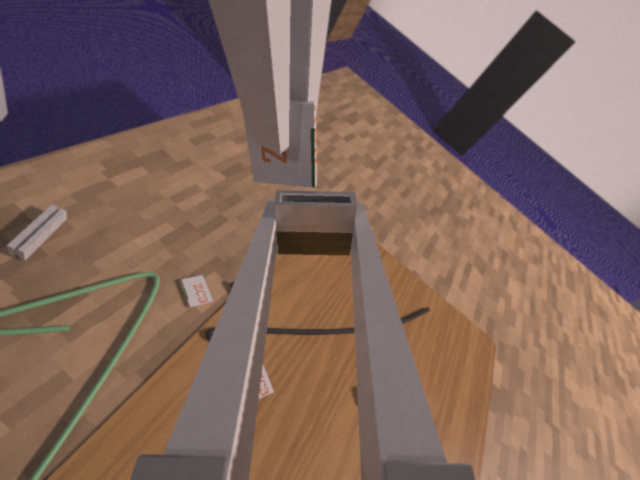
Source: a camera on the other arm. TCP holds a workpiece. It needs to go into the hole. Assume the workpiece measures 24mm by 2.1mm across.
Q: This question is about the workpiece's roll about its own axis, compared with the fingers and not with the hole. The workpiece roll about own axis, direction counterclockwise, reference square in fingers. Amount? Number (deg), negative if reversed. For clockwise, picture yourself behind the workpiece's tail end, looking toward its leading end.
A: 29

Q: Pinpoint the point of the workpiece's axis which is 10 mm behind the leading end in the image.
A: [283, 160]

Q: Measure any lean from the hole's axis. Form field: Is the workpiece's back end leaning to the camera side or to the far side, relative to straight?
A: The back end leans 3° to the far side.

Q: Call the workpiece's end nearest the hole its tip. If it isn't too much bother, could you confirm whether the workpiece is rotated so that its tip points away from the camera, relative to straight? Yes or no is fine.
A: No

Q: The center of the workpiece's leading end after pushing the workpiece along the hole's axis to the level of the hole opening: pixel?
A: [285, 185]

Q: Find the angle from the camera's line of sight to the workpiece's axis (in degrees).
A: 56

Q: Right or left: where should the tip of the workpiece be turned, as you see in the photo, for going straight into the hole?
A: left

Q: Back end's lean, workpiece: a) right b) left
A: b

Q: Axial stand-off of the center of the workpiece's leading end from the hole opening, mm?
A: 0.8 mm

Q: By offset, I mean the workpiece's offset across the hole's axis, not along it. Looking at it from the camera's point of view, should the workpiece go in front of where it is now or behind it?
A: front

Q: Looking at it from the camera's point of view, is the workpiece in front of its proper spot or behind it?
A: behind

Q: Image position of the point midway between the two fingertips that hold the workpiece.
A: [283, 139]

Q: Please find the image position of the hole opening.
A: [315, 198]

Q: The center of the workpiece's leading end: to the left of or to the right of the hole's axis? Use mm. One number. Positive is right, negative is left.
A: -11.6

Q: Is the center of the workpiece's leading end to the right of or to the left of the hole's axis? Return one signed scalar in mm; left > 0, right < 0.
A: 11.6

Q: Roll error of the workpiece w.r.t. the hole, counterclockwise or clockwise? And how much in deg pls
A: 10° clockwise
